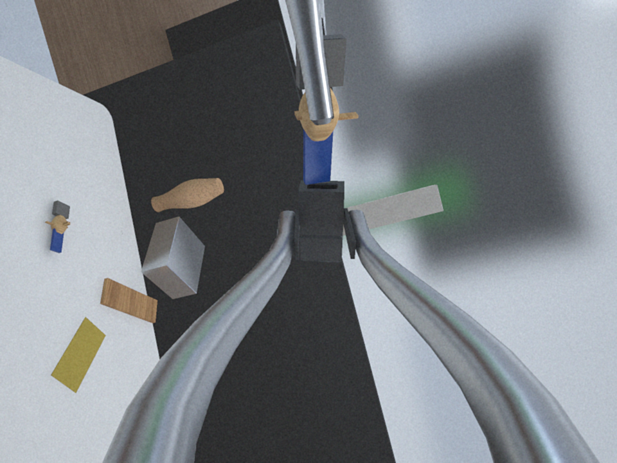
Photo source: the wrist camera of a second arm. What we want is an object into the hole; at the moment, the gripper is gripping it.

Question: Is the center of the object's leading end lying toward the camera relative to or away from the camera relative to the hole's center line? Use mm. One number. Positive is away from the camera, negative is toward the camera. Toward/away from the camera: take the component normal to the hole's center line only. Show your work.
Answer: Tip at (316, 181), hole at (321, 186)
Gap along the axis ≈ 2.0 mm
Pushed straight in, it lands at (316, 186)
Its miss has a component of 0.3 px toward the camera
Scale that way ≈ 1.22 px/mm
Offset = 0.3 / 1.22 = 0.2 mm
Answer: -0.2

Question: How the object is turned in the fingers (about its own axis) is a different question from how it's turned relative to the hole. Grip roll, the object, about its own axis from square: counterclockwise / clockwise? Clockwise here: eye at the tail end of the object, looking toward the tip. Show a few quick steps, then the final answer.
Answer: Across its tip, its midline runs from (304, 182) to (328, 179)
Square in the fingers, that would run from (304, 180) to (329, 181)
So it's rolled about 18° counterclockwise
Answer: Counterclockwise

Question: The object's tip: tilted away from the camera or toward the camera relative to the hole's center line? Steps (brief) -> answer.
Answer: If it were straight, the object would be seen about 65° from end-on
It's seen about 56° from end-on
Its tail end leans 65 - 56 = 9° toward the camera, so its tip points away from the camera
Answer: Away

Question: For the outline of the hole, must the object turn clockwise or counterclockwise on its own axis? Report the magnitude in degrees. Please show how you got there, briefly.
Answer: Across its tip, its midline runs from (304, 182) to (328, 179)
Matched to the hole, that would run from (304, 180) to (329, 181)
So it's rolled about 18° counterclockwise
Answer: 18° clockwise

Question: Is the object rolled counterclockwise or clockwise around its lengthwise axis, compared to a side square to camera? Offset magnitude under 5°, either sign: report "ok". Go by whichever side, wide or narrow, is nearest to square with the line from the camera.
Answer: Counterclockwise

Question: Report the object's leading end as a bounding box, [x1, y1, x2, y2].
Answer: [303, 177, 329, 184]

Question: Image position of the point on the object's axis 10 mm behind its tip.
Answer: (317, 155)

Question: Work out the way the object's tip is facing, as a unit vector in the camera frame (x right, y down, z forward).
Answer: [-0.01, 0.74, 0.67]

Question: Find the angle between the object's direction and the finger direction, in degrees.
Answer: 15

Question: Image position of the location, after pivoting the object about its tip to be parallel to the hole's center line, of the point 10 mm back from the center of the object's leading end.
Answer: (316, 153)

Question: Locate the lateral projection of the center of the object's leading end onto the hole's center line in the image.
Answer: (321, 180)
